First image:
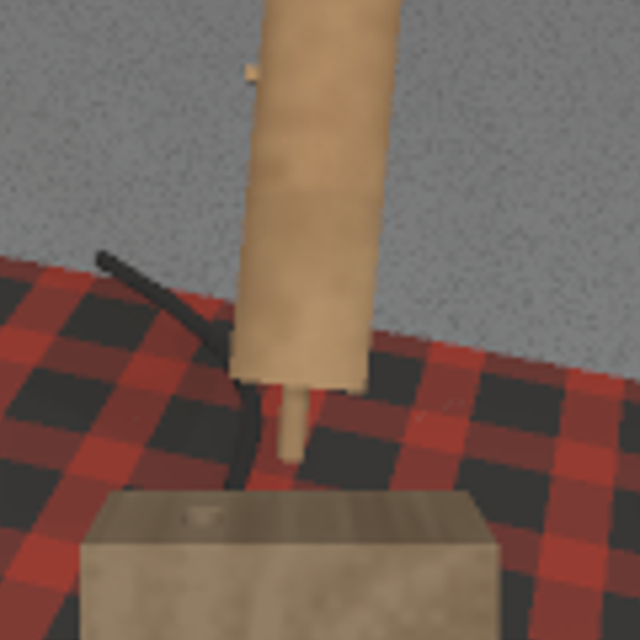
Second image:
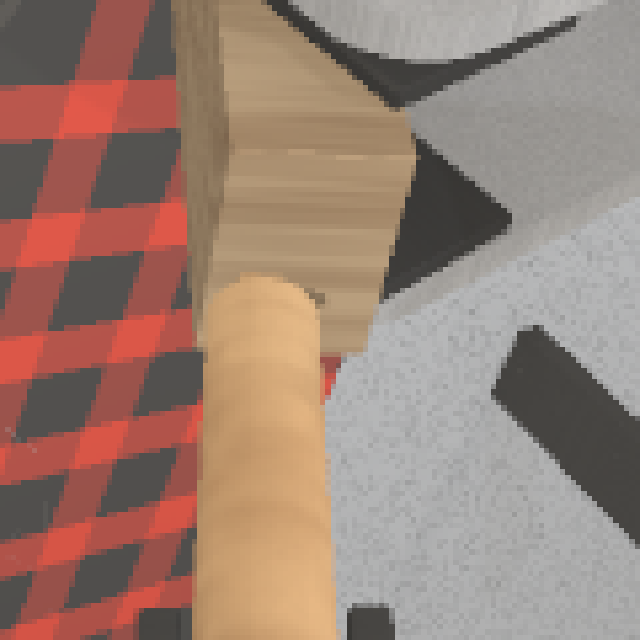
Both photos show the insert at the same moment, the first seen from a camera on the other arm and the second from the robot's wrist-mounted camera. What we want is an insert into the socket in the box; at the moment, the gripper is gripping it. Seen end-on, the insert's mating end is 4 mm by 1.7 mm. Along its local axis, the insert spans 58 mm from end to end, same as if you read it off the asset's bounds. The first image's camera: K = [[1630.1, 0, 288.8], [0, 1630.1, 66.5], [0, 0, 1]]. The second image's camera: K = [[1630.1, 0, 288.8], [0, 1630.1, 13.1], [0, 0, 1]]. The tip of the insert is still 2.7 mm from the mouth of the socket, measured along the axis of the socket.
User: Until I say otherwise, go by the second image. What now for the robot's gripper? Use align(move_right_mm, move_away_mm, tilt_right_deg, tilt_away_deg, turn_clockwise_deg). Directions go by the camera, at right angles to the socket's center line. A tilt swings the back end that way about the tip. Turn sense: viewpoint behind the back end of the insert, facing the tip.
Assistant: align(2.9, 6.0, 4, 7, -2)
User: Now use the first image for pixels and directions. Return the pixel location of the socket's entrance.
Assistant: [204, 517]
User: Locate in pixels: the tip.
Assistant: [290, 458]
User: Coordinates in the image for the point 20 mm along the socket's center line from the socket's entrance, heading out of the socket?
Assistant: [205, 181]
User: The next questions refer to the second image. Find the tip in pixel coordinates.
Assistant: [261, 281]
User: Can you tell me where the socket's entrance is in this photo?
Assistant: [299, 301]
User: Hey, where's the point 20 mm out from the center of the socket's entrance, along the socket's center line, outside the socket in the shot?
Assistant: [327, 501]
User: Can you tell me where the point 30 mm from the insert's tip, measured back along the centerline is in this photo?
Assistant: [264, 586]
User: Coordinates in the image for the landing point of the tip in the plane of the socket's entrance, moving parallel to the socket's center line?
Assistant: [259, 256]
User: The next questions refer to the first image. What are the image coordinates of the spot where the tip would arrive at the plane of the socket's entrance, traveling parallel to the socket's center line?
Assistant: [290, 502]
